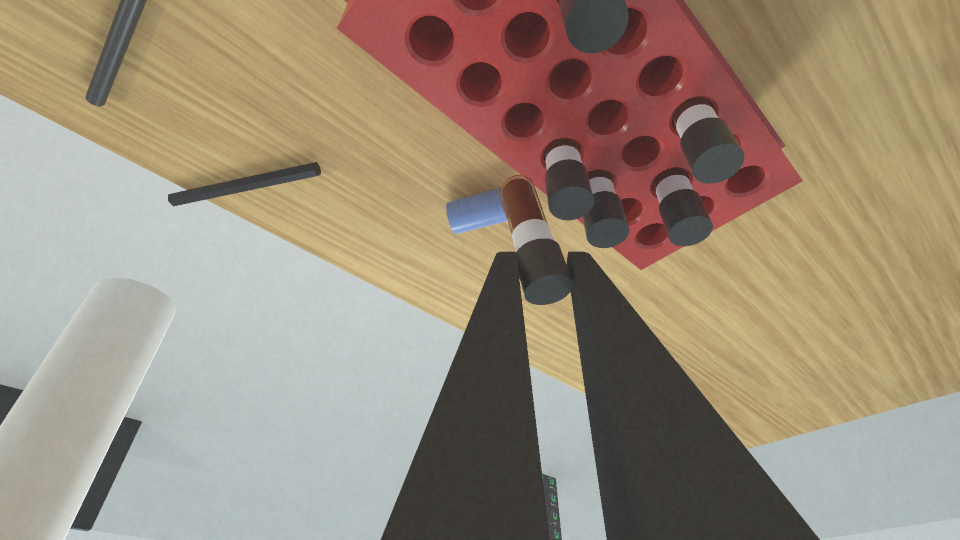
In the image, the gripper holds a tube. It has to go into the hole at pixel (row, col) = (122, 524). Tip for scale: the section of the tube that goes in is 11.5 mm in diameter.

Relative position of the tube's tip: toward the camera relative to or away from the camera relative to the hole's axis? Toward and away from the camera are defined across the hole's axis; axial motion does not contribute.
Away
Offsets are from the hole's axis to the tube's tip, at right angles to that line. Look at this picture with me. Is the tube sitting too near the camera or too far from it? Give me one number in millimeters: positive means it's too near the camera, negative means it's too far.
-17 mm
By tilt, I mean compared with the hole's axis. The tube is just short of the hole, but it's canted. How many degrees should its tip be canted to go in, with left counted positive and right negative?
-9°
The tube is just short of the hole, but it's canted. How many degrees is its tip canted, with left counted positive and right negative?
+9°
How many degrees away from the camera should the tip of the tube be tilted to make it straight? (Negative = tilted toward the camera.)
3°
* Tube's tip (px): (516, 187)
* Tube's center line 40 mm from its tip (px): (545, 281)
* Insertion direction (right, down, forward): [0.00, -0.76, 0.65]
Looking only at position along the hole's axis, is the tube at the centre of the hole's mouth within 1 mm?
No
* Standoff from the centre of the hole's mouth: 0.011 m
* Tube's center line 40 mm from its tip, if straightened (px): (523, 280)
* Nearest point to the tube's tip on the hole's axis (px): (526, 142)
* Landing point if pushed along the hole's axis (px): (514, 166)
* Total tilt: 9 degrees
